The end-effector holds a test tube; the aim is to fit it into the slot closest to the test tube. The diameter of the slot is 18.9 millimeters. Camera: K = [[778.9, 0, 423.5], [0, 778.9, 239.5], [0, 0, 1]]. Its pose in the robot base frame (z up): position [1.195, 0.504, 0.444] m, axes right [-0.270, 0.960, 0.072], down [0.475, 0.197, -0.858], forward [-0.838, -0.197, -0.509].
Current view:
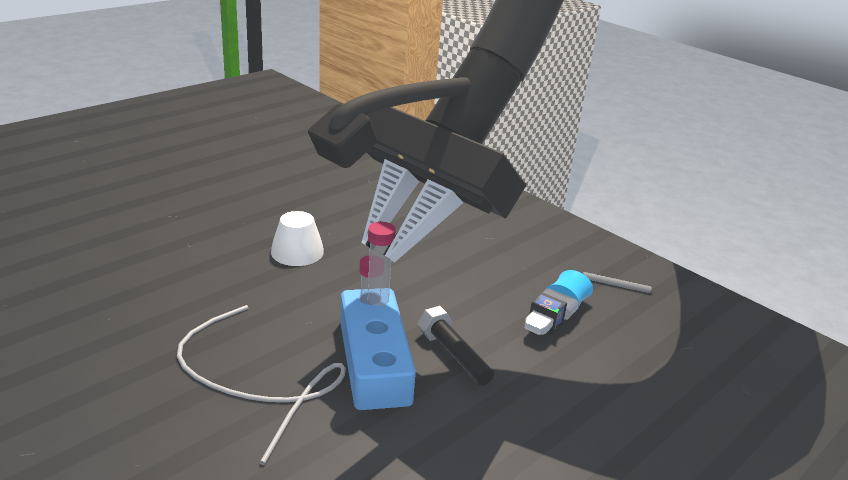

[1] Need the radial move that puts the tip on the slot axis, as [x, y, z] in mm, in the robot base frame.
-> [0.0, 0.0, 0.0]

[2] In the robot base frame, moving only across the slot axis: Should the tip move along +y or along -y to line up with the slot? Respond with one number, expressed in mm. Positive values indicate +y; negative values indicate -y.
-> 0

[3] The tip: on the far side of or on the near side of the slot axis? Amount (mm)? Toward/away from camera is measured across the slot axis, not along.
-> 0 mm

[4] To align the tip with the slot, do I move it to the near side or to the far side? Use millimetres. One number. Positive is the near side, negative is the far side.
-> 0

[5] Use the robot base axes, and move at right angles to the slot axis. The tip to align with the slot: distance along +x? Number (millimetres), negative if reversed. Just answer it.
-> 0

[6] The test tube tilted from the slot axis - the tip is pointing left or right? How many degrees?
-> 0 degrees

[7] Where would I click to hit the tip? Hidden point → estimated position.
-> (378, 300)

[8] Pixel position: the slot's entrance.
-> (376, 326)

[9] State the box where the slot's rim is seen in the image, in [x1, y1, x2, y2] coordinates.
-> [366, 320, 387, 333]

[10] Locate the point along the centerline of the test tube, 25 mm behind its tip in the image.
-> (379, 275)

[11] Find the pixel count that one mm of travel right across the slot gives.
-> 1.2

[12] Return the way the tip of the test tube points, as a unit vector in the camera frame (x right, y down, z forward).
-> [-0.07, 0.86, 0.51]

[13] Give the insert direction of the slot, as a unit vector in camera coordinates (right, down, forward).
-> [-0.07, 0.86, 0.51]

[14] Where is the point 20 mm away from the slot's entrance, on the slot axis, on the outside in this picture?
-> (377, 307)

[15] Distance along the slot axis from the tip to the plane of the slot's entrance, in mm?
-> 28 mm

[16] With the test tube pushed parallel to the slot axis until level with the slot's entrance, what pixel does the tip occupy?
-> (376, 326)
